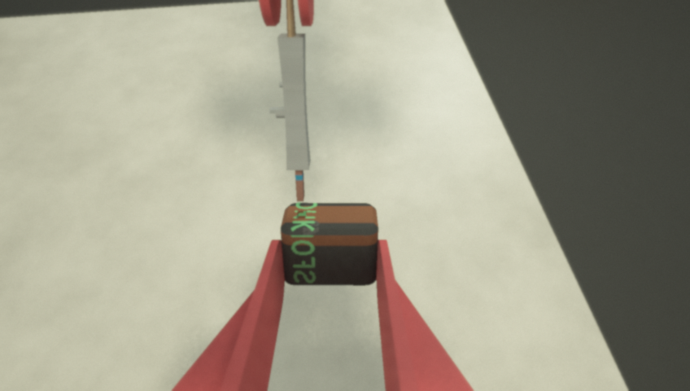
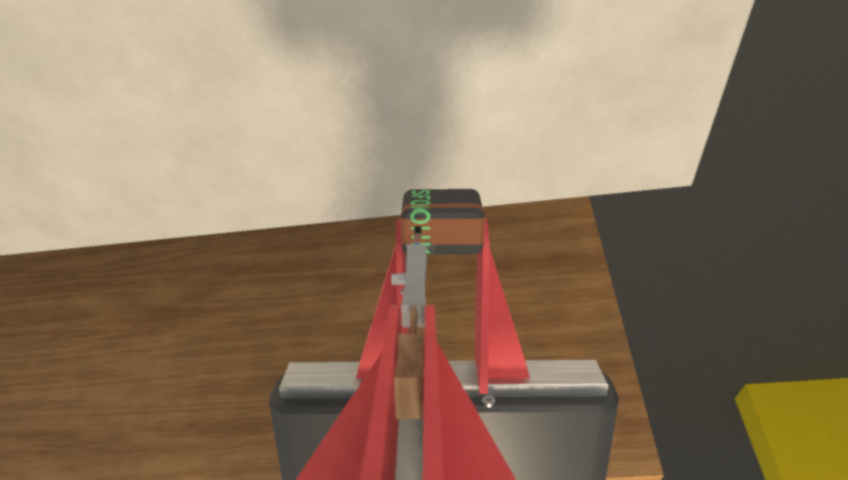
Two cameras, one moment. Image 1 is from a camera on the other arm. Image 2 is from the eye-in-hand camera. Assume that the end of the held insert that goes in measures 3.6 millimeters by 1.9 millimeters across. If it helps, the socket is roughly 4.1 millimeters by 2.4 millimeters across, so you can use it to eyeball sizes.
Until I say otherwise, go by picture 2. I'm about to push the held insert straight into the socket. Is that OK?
Yes. It's lined up and straight, so slide it straight in.

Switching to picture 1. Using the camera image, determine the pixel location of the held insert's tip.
(300, 198)

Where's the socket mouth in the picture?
(301, 214)

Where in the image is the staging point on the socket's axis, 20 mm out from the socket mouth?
(297, 147)

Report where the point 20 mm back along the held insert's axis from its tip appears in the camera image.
(296, 129)

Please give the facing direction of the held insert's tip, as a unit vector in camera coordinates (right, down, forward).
[0.00, 0.88, 0.48]

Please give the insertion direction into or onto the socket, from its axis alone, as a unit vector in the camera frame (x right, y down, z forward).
[0.00, 0.88, 0.48]

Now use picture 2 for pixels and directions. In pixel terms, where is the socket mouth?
(417, 232)

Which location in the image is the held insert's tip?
(417, 239)

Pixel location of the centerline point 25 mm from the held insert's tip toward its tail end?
(415, 279)

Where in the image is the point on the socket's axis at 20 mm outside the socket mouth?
(416, 261)

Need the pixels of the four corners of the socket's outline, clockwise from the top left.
(413, 226), (421, 226), (421, 238), (414, 238)

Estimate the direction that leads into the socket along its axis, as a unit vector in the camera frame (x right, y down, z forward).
[0.01, -0.43, 0.90]

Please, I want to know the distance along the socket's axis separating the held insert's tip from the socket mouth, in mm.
5.0

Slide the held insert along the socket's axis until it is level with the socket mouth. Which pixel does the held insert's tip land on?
(417, 232)

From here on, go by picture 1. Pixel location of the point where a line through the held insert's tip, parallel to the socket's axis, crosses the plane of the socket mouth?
(301, 214)

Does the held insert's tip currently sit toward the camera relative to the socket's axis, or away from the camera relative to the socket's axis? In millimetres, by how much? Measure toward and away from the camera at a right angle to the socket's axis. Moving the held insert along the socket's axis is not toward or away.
0.0 mm
